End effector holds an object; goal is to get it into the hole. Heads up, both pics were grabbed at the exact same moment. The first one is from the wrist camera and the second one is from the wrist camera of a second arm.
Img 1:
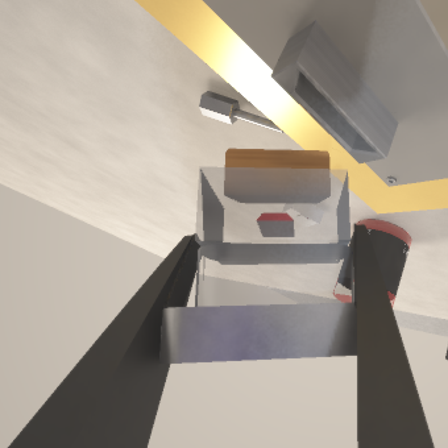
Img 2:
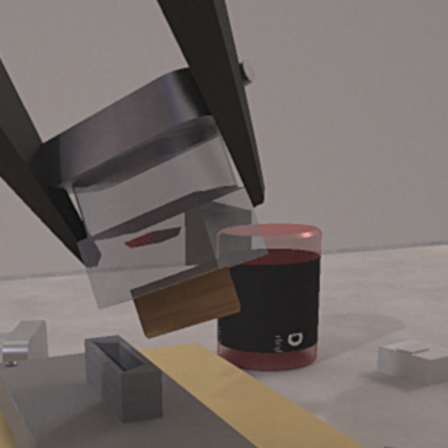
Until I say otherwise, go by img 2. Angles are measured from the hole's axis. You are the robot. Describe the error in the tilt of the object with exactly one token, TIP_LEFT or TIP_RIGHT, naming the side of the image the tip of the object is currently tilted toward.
TIP_RIGHT
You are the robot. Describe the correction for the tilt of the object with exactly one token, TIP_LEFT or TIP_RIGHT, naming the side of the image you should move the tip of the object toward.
TIP_LEFT
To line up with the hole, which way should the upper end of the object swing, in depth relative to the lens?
Toward the lens
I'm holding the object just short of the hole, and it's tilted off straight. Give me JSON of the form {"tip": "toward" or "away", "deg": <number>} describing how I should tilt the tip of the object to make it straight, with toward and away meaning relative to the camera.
{"tip": "away", "deg": 13}
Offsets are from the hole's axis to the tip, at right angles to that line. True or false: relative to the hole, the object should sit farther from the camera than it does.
False
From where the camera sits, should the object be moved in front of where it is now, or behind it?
in front
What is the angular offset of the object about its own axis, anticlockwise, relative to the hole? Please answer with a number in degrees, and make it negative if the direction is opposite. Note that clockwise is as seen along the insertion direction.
41
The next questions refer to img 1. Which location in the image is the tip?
[279, 154]
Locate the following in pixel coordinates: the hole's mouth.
[332, 121]
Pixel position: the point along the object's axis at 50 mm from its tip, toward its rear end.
[278, 302]
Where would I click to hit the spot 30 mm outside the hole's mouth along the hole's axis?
[297, 209]
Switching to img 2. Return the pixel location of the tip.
[197, 324]
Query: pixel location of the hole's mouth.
[119, 352]
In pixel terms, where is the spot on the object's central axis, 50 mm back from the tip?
[145, 166]
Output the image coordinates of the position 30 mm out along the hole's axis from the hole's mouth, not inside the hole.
[115, 251]
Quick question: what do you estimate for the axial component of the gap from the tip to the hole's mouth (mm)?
5.7 mm
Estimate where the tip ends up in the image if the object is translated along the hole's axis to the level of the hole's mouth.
[197, 342]
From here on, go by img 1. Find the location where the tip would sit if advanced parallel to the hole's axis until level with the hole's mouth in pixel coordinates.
[285, 140]
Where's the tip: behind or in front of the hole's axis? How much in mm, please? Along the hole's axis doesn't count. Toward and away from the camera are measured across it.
Behind, 22.1 mm
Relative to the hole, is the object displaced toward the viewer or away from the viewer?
Away from the viewer
